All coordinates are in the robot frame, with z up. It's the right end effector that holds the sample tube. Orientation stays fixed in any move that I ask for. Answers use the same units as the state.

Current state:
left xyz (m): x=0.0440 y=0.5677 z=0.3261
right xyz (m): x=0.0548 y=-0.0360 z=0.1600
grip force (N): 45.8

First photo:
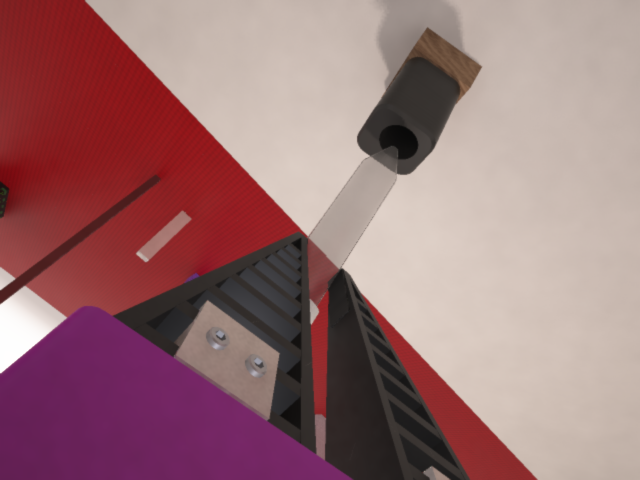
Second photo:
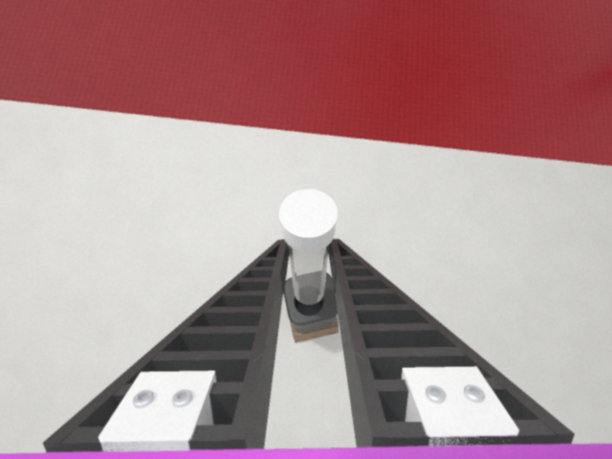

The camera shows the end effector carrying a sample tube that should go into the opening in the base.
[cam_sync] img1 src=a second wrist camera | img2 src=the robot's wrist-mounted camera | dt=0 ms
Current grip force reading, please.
45.8 N

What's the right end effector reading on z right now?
0.1600 m
